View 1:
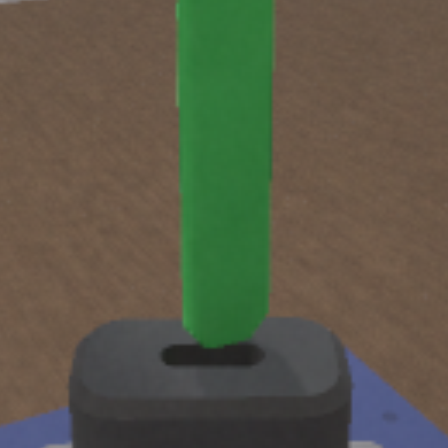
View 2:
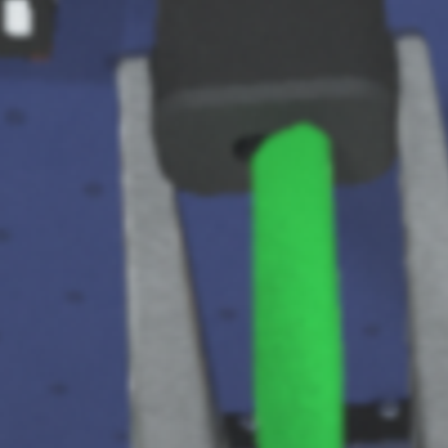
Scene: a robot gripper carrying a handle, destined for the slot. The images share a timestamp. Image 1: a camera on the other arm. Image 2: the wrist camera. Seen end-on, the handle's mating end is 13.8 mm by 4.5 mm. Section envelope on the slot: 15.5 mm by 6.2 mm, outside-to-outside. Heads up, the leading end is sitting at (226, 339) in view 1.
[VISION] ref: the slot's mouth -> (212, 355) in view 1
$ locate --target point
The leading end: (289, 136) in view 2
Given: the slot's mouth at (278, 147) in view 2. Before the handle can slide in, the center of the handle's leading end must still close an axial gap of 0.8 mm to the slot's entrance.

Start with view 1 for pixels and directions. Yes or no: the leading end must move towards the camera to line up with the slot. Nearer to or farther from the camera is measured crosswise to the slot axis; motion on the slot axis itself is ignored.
Yes
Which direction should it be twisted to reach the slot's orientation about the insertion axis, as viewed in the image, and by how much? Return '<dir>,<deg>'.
clockwise,24
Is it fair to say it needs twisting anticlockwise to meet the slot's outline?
No
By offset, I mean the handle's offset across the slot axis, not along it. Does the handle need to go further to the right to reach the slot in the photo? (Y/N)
N
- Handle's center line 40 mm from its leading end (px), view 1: (226, 88)
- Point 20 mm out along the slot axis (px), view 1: (211, 234)
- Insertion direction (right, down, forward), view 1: [0.01, 0.92, 0.38]
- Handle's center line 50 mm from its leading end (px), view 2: (298, 376)
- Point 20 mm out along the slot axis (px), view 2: (280, 234)
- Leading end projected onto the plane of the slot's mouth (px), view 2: (289, 133)
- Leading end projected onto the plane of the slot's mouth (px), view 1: (226, 343)
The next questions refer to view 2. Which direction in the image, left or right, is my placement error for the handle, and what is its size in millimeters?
Right, 2.0 mm
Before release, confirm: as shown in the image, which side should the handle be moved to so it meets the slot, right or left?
Left
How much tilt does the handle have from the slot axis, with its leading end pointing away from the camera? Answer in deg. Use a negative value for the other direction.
0
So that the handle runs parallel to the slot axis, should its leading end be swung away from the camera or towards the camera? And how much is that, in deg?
0°
